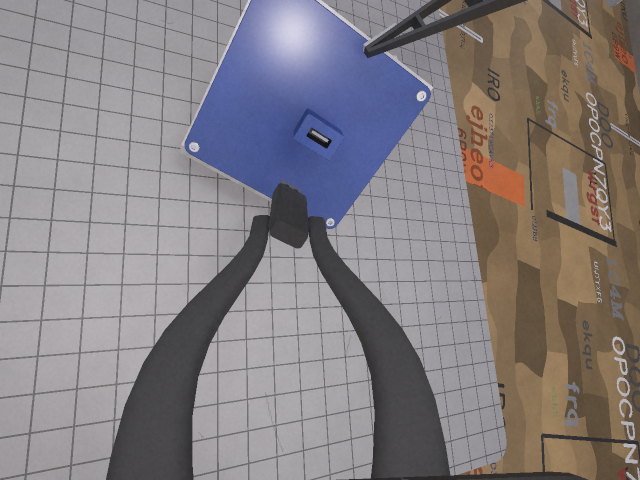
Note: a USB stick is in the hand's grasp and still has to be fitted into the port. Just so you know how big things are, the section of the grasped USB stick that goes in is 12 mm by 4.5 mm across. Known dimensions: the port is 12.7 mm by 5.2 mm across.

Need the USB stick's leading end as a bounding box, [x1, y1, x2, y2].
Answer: [277, 178, 301, 196]
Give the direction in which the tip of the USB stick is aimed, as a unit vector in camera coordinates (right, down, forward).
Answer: [-0.07, -0.50, 0.87]
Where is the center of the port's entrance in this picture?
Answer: (319, 138)
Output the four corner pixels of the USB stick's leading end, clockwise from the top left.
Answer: (281, 178), (301, 189), (297, 196), (277, 185)
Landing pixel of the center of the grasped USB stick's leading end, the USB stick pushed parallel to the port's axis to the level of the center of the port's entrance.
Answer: (289, 183)
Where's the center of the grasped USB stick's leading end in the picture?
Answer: (289, 187)
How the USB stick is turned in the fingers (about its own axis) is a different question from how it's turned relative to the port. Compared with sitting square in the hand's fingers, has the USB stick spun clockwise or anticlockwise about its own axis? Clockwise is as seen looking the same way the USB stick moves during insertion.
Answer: clockwise
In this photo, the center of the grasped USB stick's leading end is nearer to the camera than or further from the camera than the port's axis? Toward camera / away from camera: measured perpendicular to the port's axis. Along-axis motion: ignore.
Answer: further
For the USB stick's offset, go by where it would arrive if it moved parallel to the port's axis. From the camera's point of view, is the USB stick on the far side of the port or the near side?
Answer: The far side
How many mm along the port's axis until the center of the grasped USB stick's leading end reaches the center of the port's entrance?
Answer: Unclear when looking along the axis: about 0 to 18 mm. A side view would settle it.
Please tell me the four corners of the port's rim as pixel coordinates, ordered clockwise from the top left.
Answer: (311, 127), (332, 140), (326, 149), (305, 136)
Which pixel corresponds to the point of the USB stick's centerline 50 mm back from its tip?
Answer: (288, 232)
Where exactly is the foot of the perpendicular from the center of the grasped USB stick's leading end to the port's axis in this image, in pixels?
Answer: (320, 141)
